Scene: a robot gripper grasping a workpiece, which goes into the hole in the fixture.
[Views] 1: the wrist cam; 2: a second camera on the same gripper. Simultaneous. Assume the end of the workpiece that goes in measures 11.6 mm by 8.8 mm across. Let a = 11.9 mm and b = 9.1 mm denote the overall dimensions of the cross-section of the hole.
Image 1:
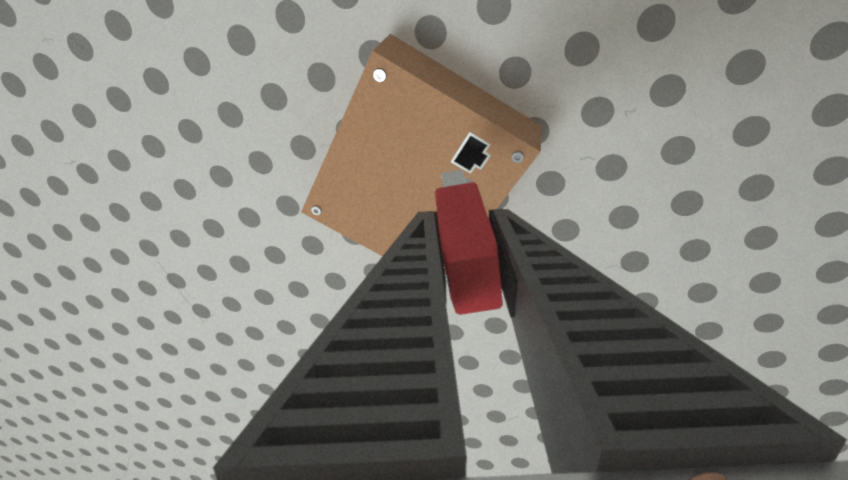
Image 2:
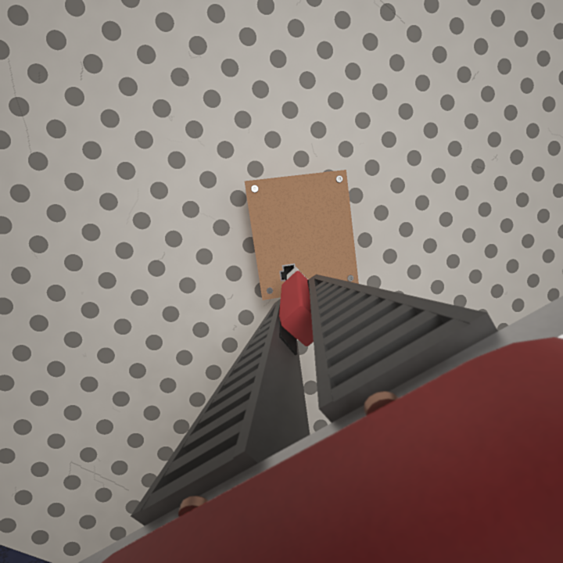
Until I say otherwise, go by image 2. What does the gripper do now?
Tilt the workpiece's back end 7° right and 14° up in the image, pivoting on its tip. Roll it 38° clockwise, as seen from its back end. Shift the workpiece 2 mm left. Then push it straight in.
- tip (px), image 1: (454, 188)
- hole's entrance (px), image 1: (470, 153)
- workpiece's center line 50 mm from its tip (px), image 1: (473, 277)
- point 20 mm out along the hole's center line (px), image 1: (462, 180)
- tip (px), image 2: (298, 278)
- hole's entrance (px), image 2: (289, 274)
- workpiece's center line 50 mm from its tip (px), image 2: (303, 322)
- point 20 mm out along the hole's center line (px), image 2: (294, 277)
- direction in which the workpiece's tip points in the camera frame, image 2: [0.00, -0.33, 0.94]
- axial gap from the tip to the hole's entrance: 27 mm
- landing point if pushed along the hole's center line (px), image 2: (292, 274)
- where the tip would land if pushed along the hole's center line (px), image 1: (465, 151)
